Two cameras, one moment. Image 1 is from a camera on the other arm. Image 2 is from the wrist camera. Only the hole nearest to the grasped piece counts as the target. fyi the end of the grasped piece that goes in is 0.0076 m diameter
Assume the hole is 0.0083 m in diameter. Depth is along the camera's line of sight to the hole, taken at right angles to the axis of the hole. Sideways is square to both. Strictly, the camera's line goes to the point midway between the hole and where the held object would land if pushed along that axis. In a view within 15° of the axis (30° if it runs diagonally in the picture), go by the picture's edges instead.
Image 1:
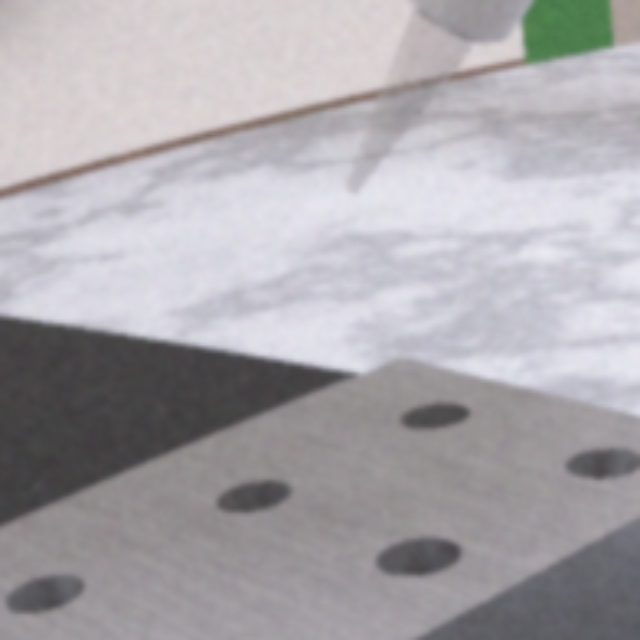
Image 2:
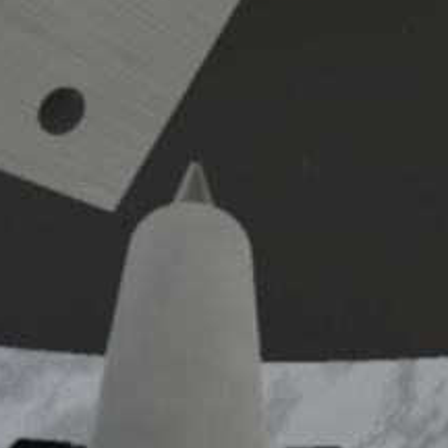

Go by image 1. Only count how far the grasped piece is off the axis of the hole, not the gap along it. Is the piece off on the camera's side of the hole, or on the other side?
the camera's side

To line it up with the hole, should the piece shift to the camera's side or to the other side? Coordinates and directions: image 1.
the other side

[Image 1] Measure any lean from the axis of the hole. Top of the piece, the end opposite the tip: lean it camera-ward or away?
Away

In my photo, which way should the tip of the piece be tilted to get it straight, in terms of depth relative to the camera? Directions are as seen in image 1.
Toward the camera

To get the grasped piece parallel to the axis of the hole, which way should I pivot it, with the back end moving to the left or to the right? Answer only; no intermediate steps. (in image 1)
Left

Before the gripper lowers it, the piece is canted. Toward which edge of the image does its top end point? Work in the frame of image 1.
Right

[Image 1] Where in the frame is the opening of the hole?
(435, 416)

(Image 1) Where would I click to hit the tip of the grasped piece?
(350, 190)

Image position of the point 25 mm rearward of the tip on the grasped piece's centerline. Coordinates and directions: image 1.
(458, 3)

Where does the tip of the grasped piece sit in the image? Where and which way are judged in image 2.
(195, 167)

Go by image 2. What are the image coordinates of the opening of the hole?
(61, 111)

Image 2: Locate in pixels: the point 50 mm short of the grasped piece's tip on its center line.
(180, 411)

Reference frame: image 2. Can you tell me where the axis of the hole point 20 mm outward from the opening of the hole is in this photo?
(127, 169)

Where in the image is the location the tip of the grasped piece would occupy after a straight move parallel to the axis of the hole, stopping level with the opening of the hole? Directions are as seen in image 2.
(93, 88)

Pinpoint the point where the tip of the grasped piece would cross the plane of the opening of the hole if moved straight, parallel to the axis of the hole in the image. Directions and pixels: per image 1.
(382, 426)
